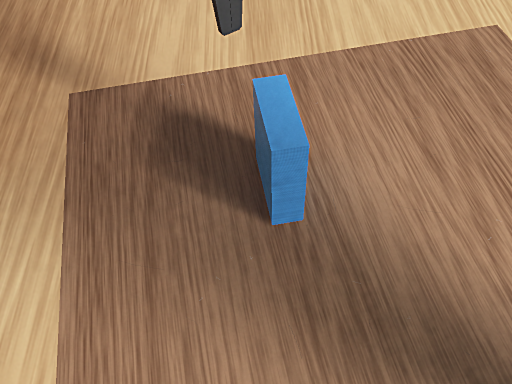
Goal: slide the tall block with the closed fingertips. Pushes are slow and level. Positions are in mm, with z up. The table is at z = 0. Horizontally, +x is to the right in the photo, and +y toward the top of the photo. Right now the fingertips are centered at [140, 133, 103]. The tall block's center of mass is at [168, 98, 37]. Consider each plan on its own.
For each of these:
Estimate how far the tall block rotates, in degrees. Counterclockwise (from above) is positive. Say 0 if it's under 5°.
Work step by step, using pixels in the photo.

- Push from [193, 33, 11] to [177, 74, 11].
Center of mass: [278, 152]
Path: [323, 258] to [293, 204]
The line of the push goes through the center of mass.
That leaves almost no lever to turn it.
Answer: 0

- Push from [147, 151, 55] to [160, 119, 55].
Center of mass: [278, 152]
Path: [246, 76] to [264, 108]
The line of the push goes through the center of mass.
That leaves almost no lever to turn it.
Answer: 0
